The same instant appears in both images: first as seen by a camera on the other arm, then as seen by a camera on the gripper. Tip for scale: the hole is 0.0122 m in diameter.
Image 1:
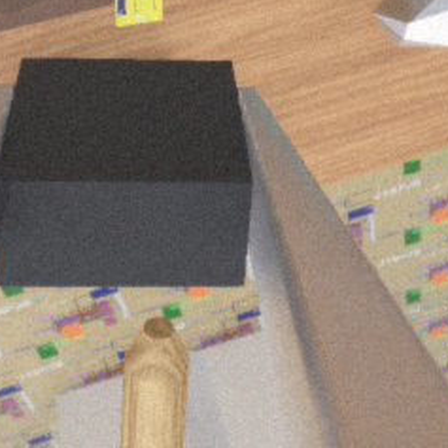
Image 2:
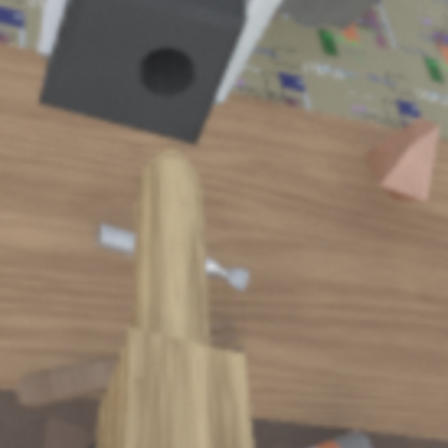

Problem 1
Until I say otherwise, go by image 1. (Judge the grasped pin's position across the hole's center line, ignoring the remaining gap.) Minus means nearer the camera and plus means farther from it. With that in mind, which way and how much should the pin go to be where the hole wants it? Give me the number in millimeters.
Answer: -2.8 mm

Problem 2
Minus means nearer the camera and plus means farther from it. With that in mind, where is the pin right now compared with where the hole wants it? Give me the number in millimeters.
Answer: +2.8 mm

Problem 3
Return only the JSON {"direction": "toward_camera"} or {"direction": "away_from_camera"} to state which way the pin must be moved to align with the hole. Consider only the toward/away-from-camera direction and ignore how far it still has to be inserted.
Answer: {"direction": "toward_camera"}

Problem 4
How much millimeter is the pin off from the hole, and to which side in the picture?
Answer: 1.1 mm to the right
